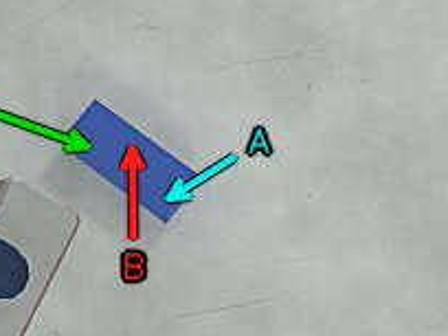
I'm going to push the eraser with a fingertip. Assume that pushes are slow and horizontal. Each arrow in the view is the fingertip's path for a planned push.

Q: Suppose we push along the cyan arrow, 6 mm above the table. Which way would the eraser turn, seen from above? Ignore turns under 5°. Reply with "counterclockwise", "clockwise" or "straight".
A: clockwise
